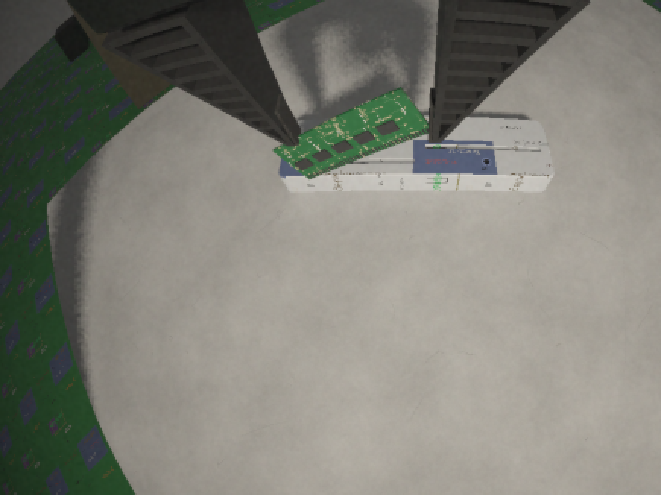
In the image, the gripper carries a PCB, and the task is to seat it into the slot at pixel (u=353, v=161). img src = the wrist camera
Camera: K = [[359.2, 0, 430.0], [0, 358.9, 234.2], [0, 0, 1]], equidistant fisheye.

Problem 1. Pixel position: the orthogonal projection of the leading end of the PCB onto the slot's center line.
[342, 117]
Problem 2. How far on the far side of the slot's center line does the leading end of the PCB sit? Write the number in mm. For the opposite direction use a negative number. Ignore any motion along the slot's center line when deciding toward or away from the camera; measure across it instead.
-32.5
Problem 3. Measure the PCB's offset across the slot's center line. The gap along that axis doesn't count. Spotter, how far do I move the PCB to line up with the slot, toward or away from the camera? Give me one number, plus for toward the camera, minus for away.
-32.5 mm
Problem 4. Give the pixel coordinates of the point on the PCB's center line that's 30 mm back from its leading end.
[329, 122]
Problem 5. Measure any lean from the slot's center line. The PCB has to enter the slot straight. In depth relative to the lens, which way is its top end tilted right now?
Away from the lens
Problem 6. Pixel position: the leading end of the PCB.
[365, 156]
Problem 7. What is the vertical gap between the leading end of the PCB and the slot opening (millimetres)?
44.2 mm
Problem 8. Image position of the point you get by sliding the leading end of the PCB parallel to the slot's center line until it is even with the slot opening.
[373, 197]
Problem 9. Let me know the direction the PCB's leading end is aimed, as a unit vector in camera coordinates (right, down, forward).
[0.46, 0.41, 0.79]
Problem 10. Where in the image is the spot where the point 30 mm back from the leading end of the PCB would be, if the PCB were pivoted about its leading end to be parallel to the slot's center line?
[357, 118]
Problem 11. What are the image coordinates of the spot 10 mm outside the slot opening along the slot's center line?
[350, 152]
